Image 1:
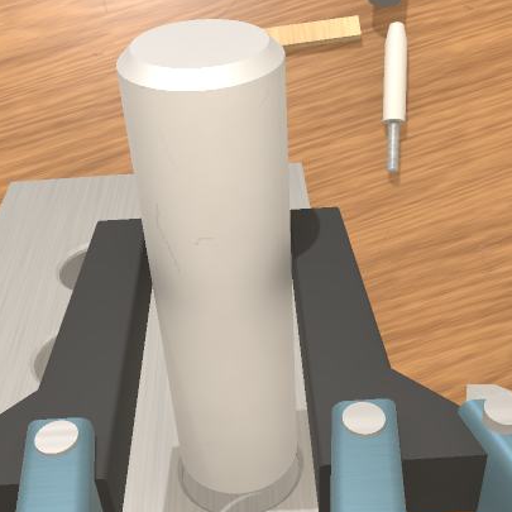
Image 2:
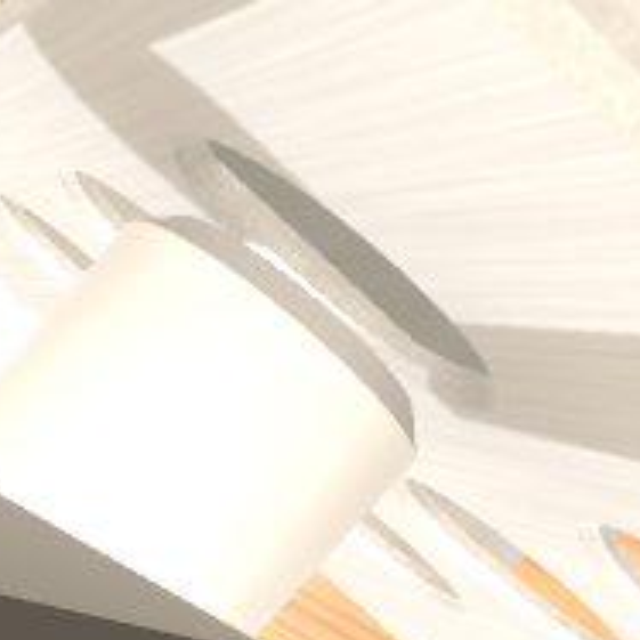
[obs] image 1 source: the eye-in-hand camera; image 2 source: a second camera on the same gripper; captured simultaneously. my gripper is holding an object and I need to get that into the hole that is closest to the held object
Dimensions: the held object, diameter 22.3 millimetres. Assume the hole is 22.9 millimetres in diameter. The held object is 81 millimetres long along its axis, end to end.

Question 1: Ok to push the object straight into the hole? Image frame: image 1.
Yes. It's lined up and straight, so slide it straight in.
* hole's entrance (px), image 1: (240,463)
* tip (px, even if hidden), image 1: (239,452)
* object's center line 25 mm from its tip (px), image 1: (230,356)
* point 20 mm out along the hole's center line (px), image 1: (233,390)
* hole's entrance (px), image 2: (331,274)
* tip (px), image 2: (291,316)
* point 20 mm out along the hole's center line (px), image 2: (103,532)
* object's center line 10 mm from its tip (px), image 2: (177,446)
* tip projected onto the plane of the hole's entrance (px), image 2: (330,273)
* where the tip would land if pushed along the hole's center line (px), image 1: (240,463)
